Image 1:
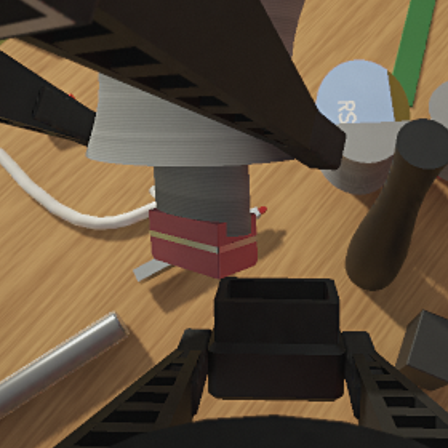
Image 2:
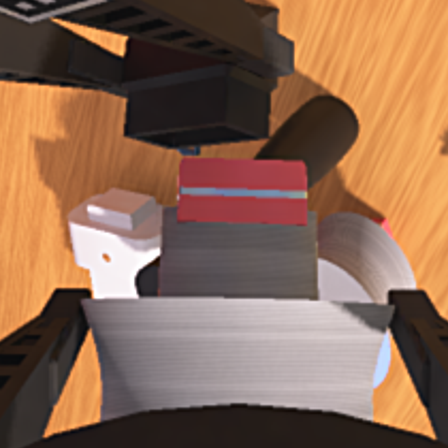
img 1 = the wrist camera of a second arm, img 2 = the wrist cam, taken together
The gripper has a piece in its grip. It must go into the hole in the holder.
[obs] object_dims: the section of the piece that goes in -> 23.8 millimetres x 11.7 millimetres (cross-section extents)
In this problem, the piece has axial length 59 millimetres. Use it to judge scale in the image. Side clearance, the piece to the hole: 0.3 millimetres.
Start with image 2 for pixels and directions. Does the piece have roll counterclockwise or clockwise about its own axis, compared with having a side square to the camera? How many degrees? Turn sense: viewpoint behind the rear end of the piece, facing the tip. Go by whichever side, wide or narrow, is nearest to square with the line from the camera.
clockwise, 5°
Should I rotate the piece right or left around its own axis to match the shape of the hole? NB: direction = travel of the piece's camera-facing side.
left
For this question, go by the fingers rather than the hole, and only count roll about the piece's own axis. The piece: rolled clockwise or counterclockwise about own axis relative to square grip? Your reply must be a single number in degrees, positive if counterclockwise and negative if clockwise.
-5
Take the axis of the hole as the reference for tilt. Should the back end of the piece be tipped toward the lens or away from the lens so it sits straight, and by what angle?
Away from the lens, 2°
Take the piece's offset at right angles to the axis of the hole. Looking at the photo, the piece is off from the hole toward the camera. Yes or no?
Yes
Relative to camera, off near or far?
Near
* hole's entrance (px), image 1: (277, 289)
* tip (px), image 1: (203, 262)
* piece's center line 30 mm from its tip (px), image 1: (196, 130)
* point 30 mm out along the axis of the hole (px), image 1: (278, 165)
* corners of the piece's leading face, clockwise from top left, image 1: (153, 258), (190, 247), (256, 265), (218, 279)
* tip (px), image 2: (240, 165)
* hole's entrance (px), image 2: (195, 137)
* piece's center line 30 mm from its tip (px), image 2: (238, 330)
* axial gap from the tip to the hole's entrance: 8.4 mm
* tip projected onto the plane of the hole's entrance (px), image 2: (242, 123)
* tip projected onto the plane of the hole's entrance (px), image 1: (203, 297)
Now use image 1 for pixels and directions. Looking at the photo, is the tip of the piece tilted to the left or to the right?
To the right.
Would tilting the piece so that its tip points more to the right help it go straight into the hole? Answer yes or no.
no
